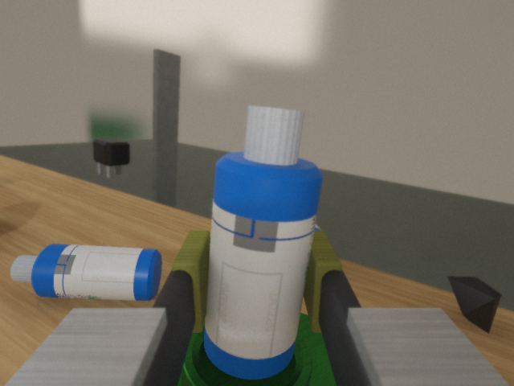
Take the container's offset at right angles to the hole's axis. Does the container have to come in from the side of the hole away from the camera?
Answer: No

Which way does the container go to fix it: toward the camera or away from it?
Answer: Away from the camera, 1.5 mm.

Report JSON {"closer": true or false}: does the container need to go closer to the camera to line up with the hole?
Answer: {"closer": false}
